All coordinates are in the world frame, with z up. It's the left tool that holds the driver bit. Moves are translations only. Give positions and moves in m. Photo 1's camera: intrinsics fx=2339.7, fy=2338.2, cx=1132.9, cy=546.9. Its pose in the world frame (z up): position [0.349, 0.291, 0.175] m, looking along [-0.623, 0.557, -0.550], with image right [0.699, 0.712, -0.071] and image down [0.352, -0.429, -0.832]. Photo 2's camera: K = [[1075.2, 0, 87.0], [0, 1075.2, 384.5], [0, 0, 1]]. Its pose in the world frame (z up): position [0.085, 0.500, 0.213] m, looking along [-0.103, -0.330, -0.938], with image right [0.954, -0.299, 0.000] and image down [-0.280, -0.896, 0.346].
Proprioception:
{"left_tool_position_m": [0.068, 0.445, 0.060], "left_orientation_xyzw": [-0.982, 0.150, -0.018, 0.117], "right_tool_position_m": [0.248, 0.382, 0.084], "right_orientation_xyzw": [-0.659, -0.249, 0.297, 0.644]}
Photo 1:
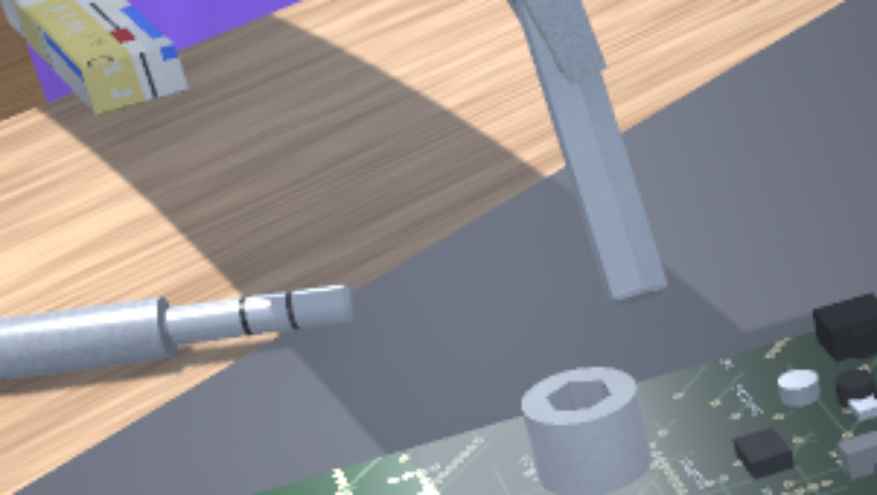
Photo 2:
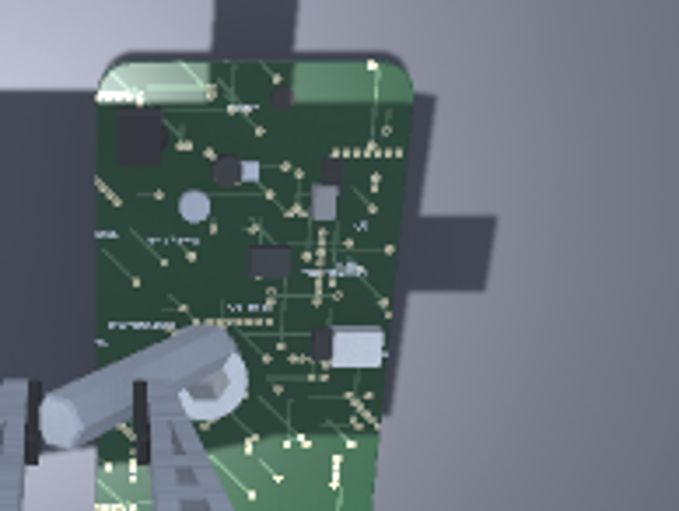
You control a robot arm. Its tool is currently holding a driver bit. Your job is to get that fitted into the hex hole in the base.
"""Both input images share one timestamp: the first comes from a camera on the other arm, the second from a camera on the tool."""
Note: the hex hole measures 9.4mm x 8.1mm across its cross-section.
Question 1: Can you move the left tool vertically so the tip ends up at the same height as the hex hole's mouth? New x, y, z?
[0.068, 0.445, 0.048]
